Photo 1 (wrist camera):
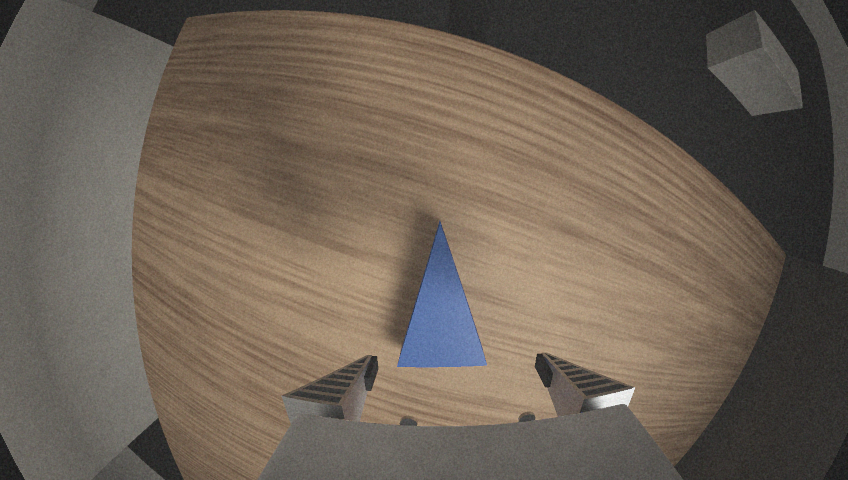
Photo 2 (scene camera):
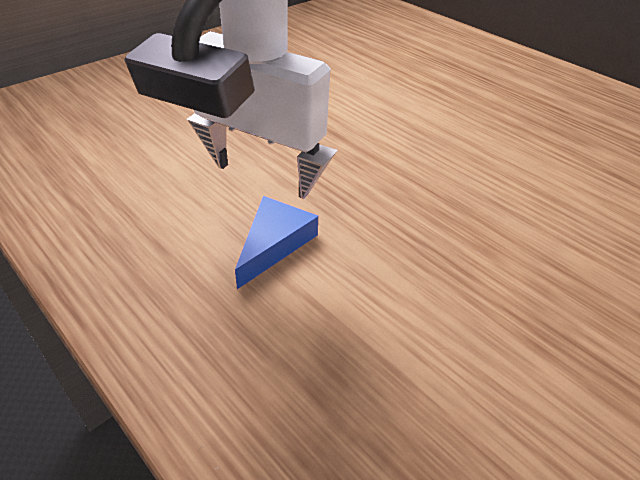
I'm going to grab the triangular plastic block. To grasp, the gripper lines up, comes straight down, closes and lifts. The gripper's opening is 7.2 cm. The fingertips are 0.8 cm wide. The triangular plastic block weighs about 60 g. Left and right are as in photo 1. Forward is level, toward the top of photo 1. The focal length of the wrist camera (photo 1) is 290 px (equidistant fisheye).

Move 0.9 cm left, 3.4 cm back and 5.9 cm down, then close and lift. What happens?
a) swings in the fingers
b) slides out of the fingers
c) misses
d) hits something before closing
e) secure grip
e

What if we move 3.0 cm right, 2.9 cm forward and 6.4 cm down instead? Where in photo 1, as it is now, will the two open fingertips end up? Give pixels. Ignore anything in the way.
[443, 267] and [552, 265]

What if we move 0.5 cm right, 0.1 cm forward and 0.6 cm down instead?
[390, 353] and [540, 350]

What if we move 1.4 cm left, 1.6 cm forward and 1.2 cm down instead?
[352, 318] and [504, 319]
